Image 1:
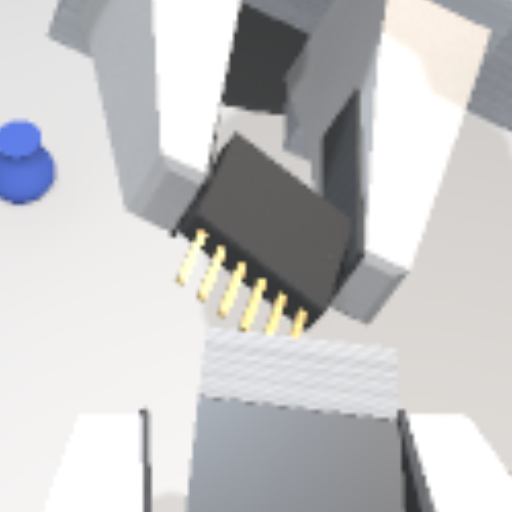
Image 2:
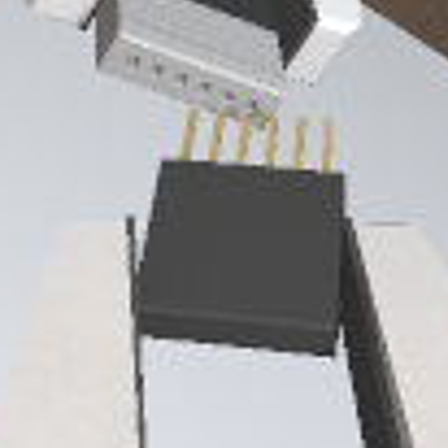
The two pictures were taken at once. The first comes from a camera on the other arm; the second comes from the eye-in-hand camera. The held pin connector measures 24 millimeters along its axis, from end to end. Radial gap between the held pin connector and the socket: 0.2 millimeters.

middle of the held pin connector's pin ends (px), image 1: (232, 322)
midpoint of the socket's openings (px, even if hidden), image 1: (298, 355)
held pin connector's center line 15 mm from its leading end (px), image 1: (267, 232)
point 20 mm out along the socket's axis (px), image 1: (302, 215)
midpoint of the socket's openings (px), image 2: (192, 84)
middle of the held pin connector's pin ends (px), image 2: (260, 116)
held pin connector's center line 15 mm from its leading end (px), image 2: (244, 241)
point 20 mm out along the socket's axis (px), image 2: (210, 257)
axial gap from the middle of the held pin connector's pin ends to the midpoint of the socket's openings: 2 mm
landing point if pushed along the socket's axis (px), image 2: (258, 99)
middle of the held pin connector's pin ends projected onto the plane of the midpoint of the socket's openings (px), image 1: (230, 339)
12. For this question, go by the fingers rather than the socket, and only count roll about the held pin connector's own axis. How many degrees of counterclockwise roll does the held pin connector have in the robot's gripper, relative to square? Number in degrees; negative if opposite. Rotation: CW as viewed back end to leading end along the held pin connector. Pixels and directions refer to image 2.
6.2
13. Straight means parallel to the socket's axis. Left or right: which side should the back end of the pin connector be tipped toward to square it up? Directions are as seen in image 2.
Right
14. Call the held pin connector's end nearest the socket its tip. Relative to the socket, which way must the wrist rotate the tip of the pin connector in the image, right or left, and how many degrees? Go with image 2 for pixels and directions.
Left, 11.6 degrees
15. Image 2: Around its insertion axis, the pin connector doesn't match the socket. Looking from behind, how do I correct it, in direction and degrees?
Clockwise by 30.5°
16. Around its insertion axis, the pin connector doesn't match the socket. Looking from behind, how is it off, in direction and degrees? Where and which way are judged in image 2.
Counter-clockwise by 30.5°
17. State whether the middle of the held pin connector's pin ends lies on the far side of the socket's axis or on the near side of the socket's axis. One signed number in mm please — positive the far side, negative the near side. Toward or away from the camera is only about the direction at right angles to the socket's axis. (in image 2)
3
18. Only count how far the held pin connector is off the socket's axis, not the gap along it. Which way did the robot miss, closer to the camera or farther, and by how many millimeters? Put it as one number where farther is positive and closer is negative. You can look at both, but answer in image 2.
+3 mm
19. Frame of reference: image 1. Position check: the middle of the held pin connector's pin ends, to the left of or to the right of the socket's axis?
left
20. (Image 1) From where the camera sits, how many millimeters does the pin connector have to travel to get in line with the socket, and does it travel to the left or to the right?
7 mm, to the right
